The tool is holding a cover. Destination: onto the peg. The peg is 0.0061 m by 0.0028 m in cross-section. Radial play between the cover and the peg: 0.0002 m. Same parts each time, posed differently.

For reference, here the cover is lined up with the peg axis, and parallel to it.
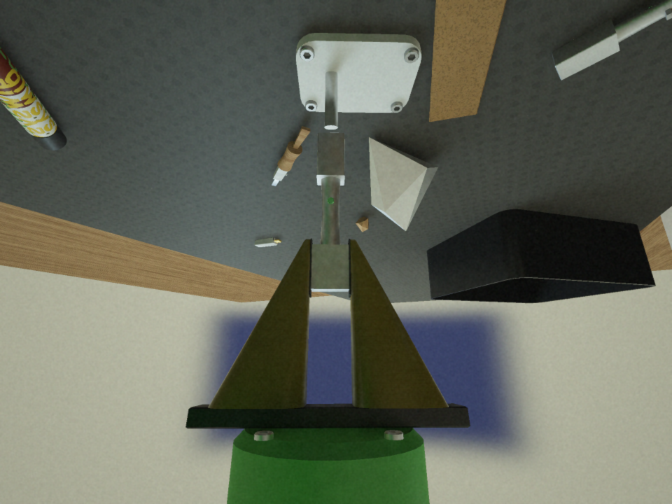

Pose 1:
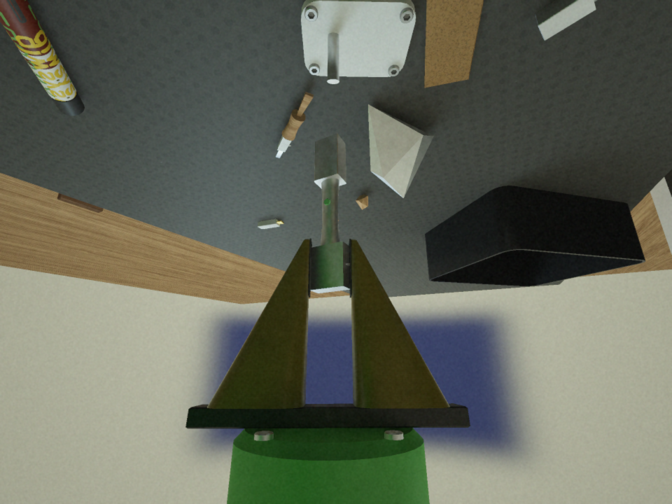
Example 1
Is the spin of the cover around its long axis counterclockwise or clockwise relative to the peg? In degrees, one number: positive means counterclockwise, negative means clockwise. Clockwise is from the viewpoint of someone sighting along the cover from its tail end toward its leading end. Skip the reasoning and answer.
29.1
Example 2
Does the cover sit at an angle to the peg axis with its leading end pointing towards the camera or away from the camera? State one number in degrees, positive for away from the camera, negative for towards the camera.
2.7
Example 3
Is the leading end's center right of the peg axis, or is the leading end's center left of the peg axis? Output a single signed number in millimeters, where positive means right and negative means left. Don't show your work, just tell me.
-1.3
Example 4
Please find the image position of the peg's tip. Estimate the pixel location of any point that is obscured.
[333, 81]
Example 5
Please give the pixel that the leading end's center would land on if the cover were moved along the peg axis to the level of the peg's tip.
[330, 80]
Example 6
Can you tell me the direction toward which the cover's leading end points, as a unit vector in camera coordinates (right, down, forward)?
[-0.01, -0.94, 0.34]

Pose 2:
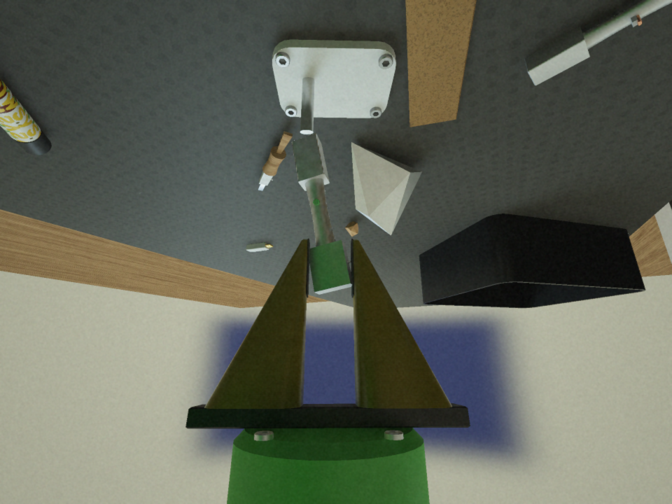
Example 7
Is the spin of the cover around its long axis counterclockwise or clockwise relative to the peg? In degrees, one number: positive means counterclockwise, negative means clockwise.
16.3
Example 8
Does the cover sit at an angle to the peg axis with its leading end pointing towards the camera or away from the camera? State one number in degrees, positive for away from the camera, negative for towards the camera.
2.3
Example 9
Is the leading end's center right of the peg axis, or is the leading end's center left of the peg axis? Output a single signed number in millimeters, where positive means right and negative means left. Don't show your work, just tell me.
0.2
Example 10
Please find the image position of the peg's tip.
[306, 132]
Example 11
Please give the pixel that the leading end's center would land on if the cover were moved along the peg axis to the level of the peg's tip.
[307, 132]
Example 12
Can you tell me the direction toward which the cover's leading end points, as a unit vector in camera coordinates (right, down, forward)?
[-0.18, -0.93, 0.32]

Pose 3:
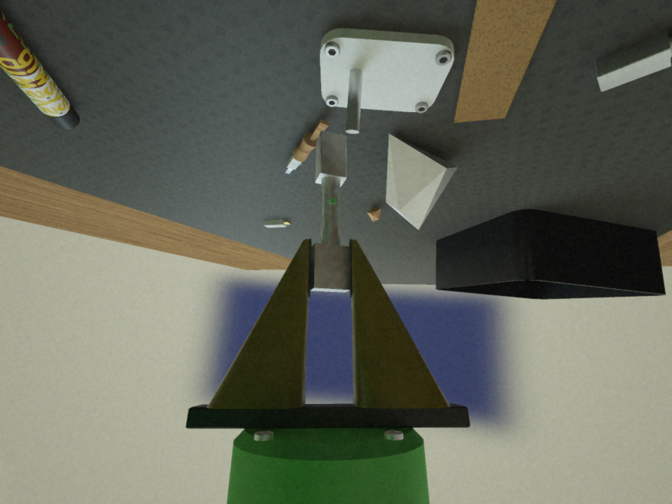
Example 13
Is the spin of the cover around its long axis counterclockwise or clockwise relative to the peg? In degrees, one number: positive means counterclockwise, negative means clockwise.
-17.3
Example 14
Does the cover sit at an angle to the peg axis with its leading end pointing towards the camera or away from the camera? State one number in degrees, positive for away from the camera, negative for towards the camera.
5.2
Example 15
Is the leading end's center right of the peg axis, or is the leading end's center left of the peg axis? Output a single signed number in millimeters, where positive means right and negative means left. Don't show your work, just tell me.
-9.4
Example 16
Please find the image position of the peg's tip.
[352, 131]
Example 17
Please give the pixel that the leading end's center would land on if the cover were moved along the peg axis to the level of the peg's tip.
[331, 135]
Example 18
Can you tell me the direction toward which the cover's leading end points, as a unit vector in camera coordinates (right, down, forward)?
[0.00, -0.96, 0.29]

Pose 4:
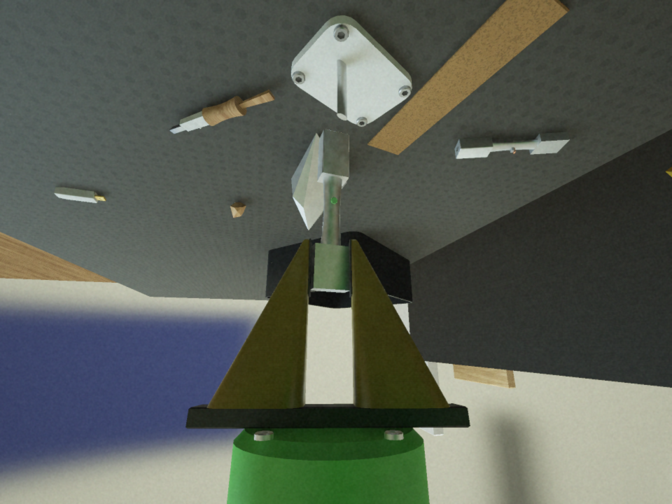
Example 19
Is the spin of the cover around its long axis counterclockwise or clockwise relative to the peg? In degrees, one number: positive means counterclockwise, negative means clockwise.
24.4
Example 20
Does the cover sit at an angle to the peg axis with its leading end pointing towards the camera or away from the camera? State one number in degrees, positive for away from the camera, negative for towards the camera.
-1.2
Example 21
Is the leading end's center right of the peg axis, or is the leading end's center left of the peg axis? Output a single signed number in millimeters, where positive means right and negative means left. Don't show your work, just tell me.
-3.8
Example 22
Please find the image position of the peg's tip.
[342, 116]
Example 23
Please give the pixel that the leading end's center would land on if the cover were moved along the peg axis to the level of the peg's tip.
[334, 117]
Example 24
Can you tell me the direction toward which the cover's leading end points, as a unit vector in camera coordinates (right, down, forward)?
[0.02, -0.96, 0.27]

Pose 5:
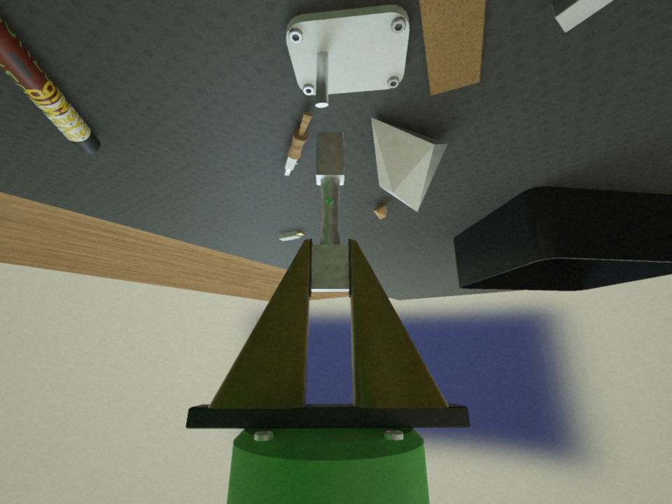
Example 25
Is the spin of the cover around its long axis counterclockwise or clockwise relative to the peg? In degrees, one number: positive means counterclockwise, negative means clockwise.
-7.2
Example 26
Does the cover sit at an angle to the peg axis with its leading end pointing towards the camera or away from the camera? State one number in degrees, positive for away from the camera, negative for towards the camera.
-0.4
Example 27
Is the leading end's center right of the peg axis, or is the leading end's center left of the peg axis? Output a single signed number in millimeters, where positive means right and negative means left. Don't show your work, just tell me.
4.1
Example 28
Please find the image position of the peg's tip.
[321, 105]
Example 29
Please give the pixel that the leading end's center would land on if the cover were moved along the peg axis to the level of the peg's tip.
[330, 104]
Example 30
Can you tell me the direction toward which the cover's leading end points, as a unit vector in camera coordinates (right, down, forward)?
[-0.01, -0.96, 0.28]
